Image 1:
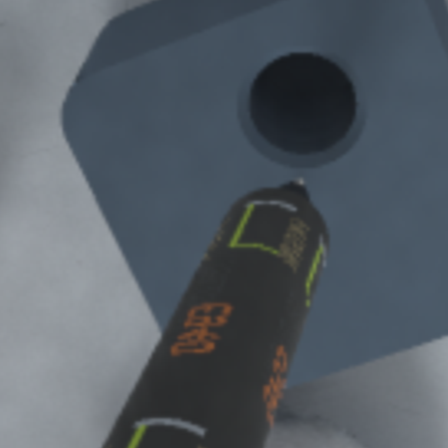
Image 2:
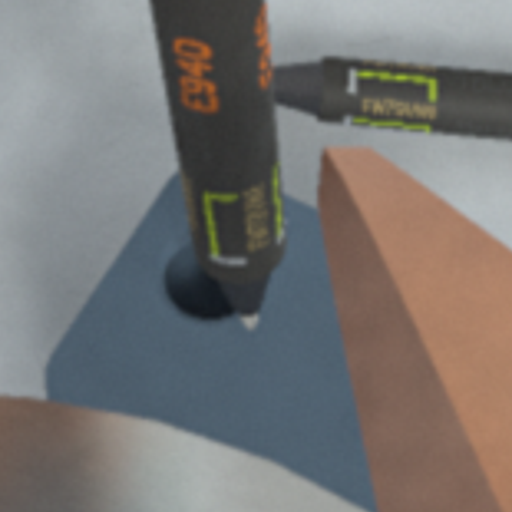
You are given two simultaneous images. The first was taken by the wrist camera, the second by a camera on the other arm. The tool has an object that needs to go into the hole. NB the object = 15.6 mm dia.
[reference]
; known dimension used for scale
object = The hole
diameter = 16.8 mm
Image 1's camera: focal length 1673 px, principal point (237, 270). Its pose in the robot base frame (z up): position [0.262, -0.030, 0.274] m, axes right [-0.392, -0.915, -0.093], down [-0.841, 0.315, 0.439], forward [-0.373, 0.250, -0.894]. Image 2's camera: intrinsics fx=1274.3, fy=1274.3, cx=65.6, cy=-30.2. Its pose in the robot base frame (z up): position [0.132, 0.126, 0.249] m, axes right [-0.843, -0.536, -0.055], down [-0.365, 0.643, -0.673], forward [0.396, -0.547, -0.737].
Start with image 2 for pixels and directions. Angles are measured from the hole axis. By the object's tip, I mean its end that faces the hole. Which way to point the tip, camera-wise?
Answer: Away from the camera.
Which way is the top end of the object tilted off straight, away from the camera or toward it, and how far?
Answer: Away from the camera, 1.6 degrees
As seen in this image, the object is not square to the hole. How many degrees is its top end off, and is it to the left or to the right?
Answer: 6.8 degrees, to the left
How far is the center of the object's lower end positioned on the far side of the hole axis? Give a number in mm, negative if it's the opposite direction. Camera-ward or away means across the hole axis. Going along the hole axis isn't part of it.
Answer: -9
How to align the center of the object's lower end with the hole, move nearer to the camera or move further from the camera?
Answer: Further
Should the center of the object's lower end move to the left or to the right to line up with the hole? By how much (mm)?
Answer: Left, 8 mm
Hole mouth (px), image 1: (301, 108)
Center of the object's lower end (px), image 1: (298, 183)
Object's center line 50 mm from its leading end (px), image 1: (250, 296)
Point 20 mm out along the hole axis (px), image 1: (293, 157)
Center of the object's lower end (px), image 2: (250, 325)
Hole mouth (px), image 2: (208, 275)
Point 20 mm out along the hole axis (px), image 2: (211, 219)
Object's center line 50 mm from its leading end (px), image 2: (228, 162)
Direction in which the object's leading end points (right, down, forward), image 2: [0.17, 0.70, 0.70]
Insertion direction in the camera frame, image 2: [0.05, 0.67, 0.74]
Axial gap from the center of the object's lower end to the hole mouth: 0 mm
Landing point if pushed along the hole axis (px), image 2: (250, 326)
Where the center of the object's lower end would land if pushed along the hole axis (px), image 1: (298, 182)
